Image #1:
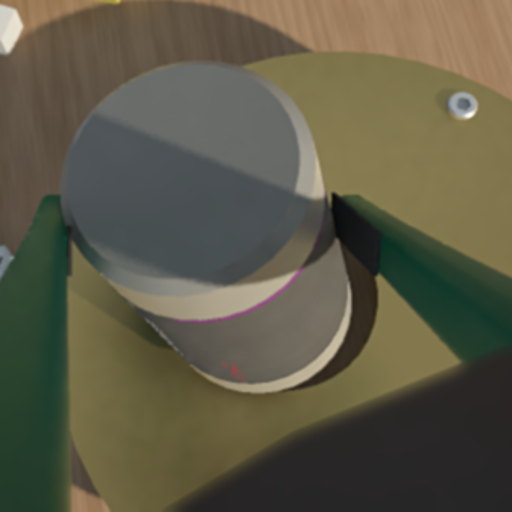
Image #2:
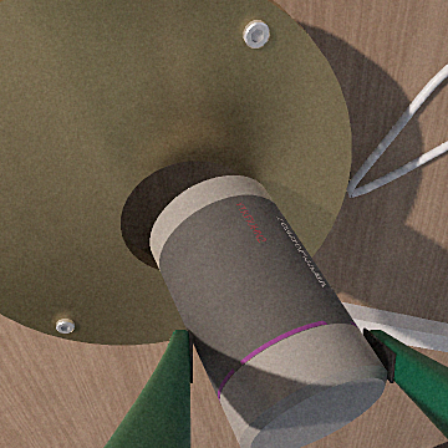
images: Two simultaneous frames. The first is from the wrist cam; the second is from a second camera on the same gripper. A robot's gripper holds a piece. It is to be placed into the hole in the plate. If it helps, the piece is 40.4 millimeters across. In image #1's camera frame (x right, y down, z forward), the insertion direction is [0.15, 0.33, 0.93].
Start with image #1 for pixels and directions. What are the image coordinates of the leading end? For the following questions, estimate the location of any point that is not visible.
(256, 302)
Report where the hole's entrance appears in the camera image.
(275, 289)
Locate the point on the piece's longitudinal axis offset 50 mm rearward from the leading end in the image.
(206, 215)
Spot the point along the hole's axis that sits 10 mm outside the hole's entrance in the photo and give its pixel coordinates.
(279, 281)
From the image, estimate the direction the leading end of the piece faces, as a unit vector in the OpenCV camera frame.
[0.36, 0.45, 0.82]
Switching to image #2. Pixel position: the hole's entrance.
(189, 221)
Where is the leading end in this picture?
(208, 222)
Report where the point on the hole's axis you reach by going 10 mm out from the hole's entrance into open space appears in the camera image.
(194, 241)
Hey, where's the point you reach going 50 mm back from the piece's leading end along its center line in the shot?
(280, 352)
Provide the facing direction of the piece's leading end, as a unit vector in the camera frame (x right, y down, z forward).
[-0.36, -0.76, 0.54]
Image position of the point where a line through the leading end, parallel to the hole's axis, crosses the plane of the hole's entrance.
(205, 210)
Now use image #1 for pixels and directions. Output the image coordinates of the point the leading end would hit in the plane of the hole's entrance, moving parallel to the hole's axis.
(254, 306)
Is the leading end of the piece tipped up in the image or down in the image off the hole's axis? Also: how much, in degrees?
Down, 8.6°
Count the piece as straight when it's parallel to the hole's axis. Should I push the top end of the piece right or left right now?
Right
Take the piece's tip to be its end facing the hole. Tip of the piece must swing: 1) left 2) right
1
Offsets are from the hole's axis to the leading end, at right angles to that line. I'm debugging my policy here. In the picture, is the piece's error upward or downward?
Downward
